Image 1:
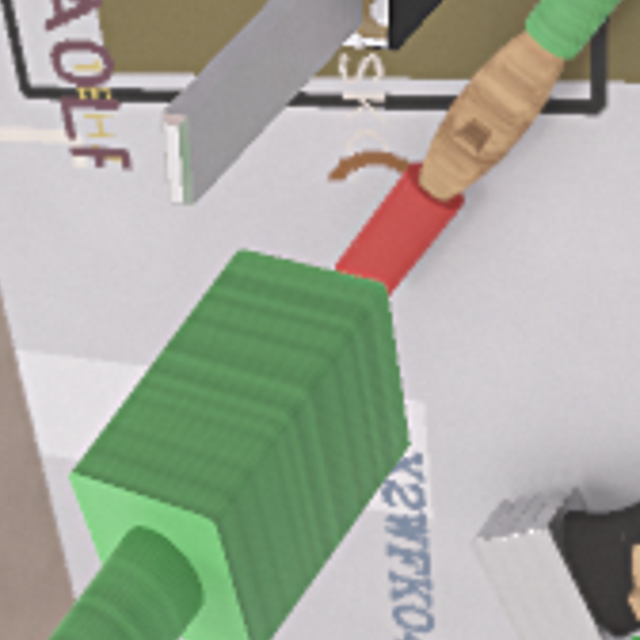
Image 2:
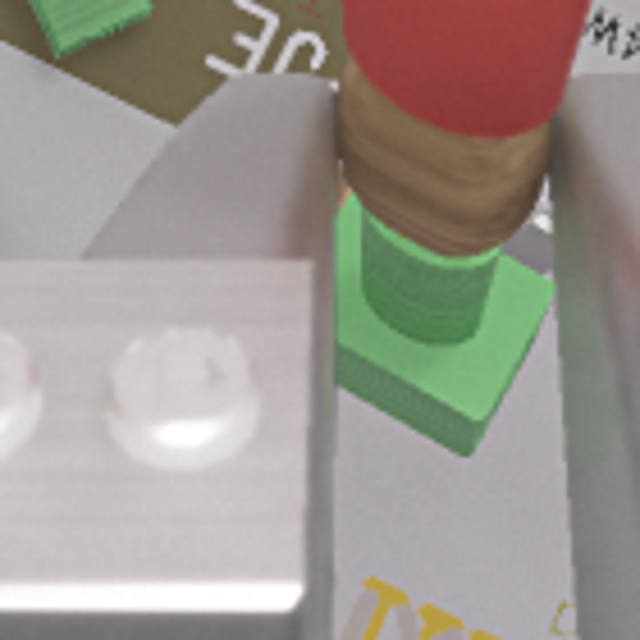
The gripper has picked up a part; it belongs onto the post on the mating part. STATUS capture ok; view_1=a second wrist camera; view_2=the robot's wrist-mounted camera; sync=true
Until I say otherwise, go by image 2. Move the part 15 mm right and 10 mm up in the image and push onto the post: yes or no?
No. Tilt the part's tail end 9° right and 11° down in the image, pivoting on its leading end. Then make that move, and push it straight on.
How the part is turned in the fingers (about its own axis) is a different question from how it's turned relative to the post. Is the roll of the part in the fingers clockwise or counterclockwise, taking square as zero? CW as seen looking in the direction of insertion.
Clockwise
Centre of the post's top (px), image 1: [173, 164]
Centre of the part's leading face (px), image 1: [326, 348]
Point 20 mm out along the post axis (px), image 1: [30, 315]
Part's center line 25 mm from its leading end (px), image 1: [134, 611]
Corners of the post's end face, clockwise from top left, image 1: [164, 124], [177, 126], [183, 202], [170, 200]
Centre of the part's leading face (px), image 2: [414, 347]
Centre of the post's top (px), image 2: [566, 236]
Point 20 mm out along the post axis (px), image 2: [627, 227]
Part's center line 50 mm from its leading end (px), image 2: [432, 207]
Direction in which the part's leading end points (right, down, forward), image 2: [0.00, 0.34, 0.94]
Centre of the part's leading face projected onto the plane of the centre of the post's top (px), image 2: [399, 346]
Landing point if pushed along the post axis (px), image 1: [373, 292]
